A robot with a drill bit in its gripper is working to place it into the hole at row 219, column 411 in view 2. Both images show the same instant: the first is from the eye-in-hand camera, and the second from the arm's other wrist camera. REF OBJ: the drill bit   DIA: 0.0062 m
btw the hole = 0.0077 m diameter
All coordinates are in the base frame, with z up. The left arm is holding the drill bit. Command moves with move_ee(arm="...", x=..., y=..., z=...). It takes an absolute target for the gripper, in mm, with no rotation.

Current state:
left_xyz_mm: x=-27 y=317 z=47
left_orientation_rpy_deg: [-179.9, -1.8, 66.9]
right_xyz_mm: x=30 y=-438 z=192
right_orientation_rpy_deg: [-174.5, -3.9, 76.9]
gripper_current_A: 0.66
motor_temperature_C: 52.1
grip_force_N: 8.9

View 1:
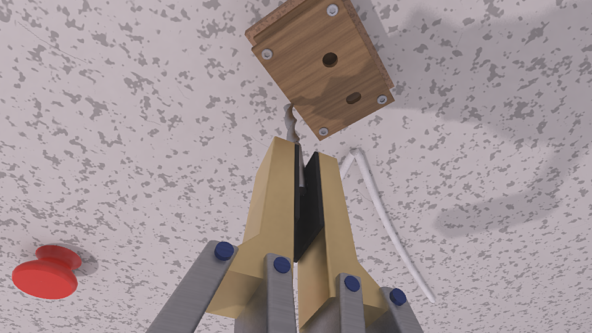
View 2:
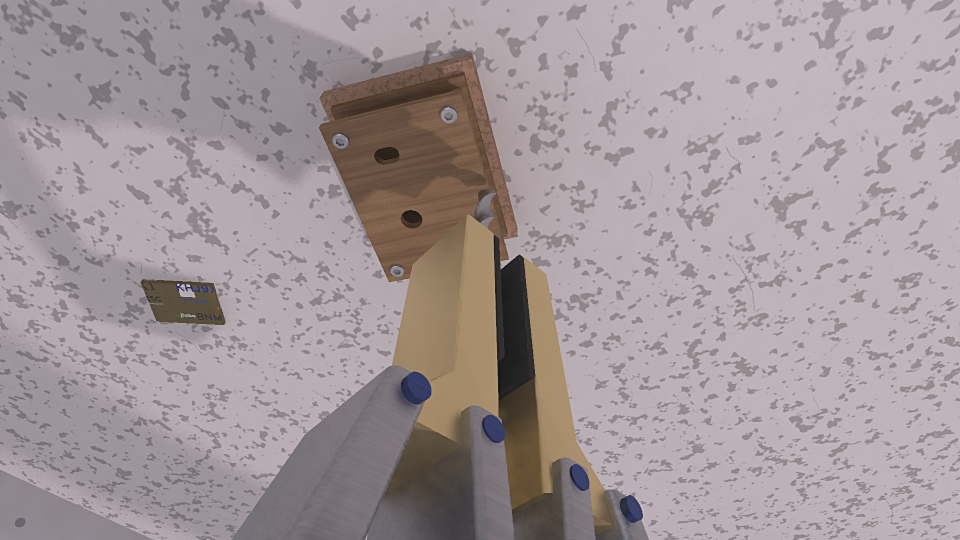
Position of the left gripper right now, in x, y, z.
x=-27 y=317 z=47
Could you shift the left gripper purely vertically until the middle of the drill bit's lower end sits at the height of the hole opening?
move_ee(arm="left", x=-27, y=317, z=41)
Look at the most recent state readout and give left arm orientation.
[-179.9, -1.8, 66.9]
